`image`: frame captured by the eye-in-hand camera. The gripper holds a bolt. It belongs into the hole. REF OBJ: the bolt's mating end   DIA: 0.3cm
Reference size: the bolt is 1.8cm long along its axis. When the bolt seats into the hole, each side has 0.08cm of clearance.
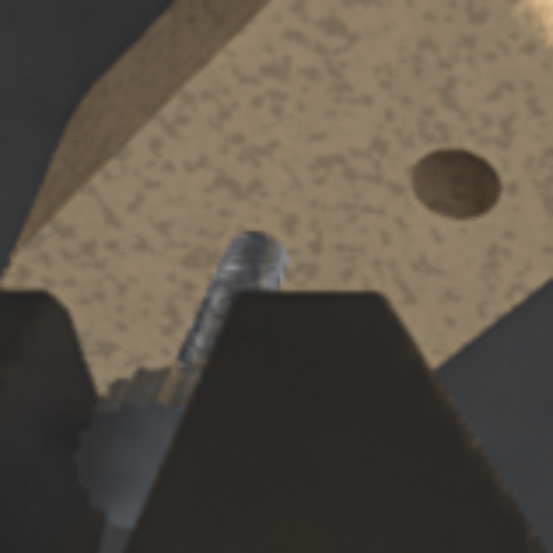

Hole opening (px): (456, 184)
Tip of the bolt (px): (258, 255)
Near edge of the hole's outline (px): (465, 149)
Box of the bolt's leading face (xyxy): [227, 228, 289, 281]
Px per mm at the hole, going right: 20.0
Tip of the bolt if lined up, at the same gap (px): (442, 256)
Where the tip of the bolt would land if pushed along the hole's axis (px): (278, 183)
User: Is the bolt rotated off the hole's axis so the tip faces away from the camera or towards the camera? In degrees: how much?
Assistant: Away, 10.4°
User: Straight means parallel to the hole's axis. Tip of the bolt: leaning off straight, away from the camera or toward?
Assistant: Away
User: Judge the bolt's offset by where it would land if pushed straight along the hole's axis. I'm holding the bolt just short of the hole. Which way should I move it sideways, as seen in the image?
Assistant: Right.
